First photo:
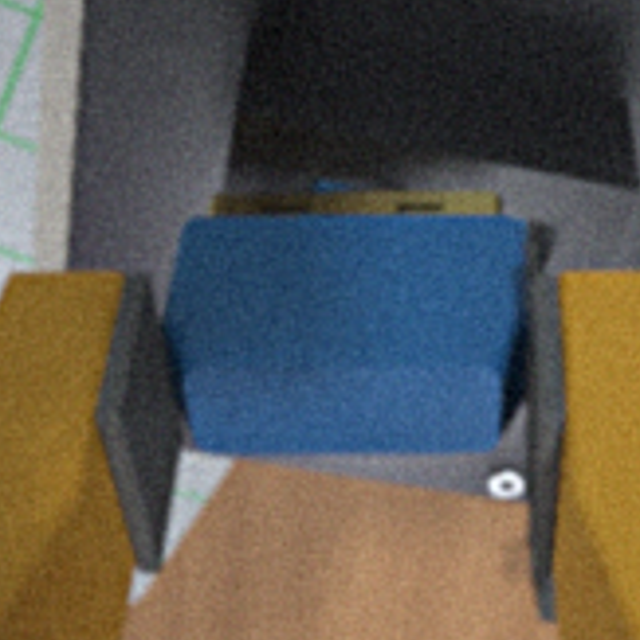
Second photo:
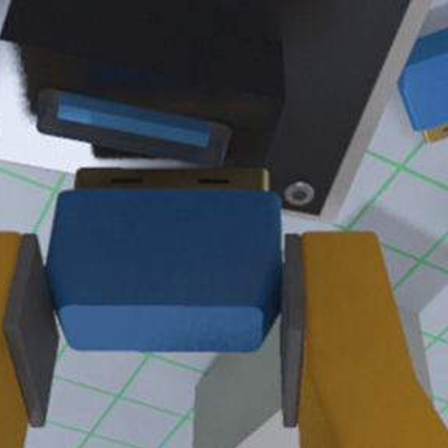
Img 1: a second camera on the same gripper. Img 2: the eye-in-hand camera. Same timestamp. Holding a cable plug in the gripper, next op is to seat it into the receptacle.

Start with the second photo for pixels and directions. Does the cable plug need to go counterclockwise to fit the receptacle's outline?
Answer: No
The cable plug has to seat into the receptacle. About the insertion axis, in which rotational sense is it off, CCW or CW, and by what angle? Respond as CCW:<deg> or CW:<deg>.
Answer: CCW:14.0
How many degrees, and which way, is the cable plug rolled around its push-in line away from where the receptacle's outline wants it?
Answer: 14.0° counterclockwise.
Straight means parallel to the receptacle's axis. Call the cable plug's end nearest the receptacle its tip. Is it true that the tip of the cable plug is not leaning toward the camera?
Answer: No
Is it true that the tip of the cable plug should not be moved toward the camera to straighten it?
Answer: Yes
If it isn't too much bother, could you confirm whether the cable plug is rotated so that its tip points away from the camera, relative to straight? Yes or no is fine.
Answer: No
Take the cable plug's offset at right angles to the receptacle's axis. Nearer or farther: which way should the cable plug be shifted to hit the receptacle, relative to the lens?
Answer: Nearer
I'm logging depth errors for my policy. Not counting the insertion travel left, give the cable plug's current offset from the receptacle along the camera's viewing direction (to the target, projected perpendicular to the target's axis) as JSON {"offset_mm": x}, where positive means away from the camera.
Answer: {"offset_mm": 4.8}
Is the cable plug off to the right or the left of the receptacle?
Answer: It's off to the right.
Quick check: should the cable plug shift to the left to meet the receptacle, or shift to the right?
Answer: It should shift to the left.
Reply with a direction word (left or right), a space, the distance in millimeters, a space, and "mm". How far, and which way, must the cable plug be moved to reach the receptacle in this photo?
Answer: left 6.2 mm
